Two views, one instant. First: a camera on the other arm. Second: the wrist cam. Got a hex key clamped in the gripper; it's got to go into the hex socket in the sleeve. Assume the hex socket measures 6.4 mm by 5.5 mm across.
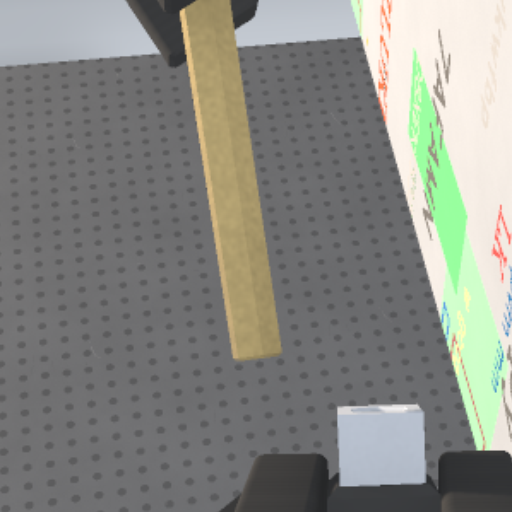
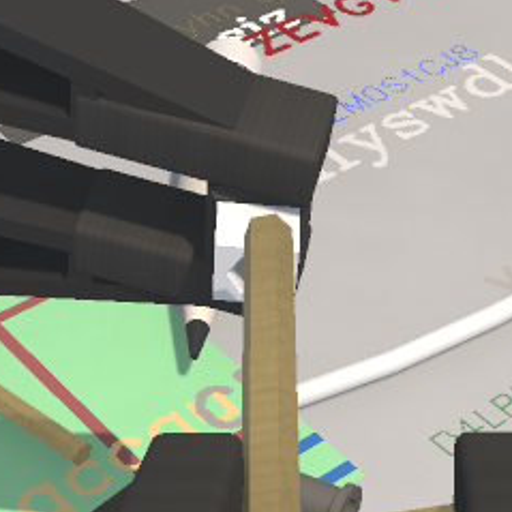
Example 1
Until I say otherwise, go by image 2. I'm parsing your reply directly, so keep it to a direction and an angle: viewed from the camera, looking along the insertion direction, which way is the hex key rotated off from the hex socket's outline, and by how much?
counterclockwise 17°

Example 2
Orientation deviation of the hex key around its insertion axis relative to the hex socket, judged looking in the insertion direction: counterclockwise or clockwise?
counterclockwise

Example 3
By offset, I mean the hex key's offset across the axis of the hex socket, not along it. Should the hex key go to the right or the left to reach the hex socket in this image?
The left

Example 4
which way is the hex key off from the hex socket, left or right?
right

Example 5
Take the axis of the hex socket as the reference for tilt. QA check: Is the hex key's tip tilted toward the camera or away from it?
The tip is tilted 6° away from the camera.

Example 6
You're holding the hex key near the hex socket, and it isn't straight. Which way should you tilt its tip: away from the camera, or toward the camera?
toward

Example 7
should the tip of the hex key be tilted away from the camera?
no

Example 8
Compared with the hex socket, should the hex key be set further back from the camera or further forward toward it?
Further back

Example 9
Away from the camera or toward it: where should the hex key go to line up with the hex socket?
Away from it

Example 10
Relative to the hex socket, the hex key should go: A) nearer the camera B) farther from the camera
B
